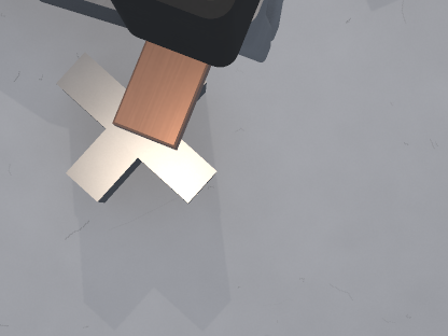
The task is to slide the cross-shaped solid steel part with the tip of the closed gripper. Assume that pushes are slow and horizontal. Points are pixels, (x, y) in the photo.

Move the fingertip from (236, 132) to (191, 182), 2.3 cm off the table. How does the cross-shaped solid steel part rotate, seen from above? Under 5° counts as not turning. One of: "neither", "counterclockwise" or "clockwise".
clockwise
